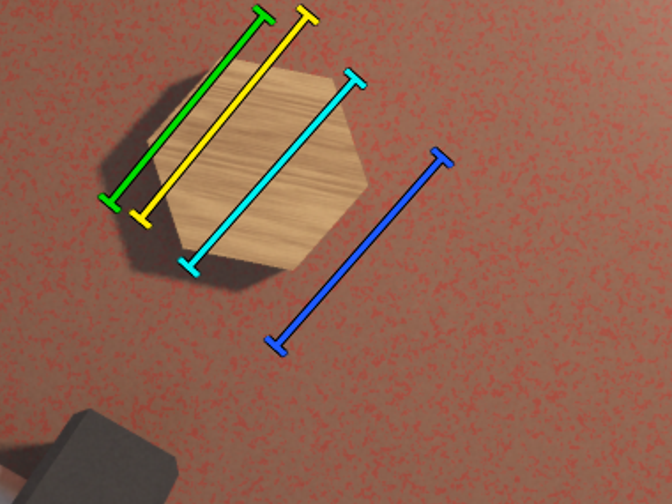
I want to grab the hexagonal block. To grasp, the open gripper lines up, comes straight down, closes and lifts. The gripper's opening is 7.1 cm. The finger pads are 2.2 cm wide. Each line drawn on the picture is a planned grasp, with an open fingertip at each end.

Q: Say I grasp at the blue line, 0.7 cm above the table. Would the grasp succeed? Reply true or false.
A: false
